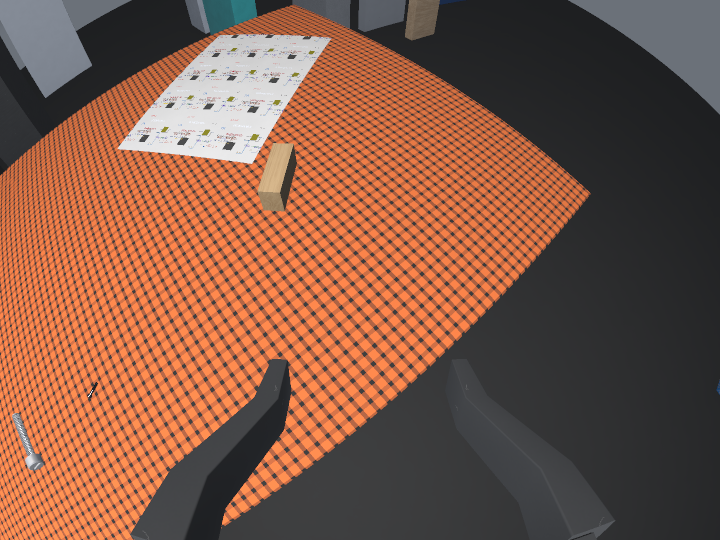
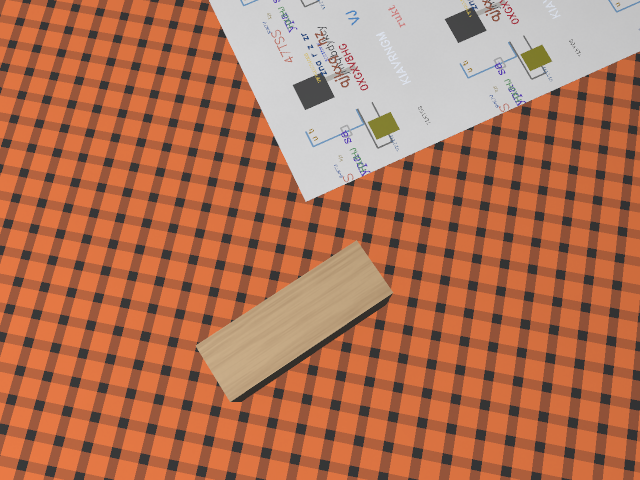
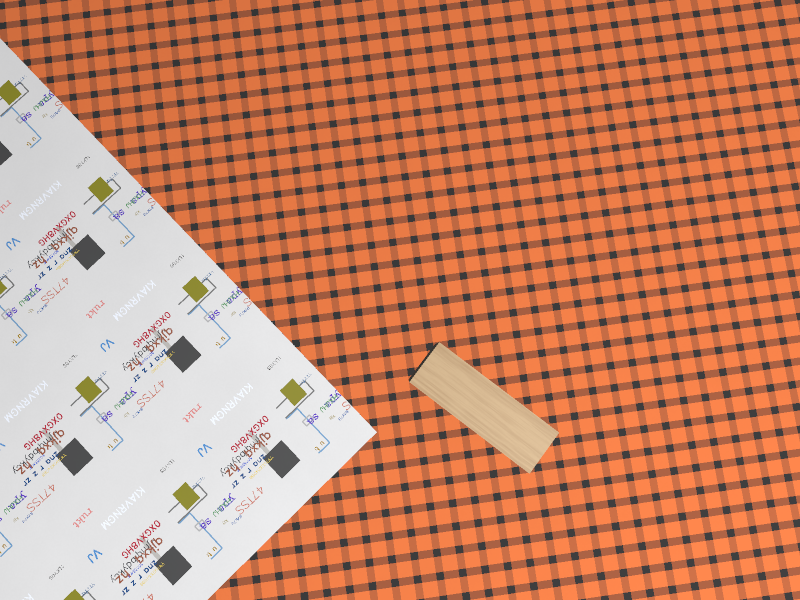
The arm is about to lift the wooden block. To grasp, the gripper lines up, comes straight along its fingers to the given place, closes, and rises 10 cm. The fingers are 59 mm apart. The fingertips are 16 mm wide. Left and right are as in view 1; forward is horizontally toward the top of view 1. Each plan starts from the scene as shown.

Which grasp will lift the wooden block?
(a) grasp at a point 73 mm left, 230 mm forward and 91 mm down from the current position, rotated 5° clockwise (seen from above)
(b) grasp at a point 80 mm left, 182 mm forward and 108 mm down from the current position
(b)
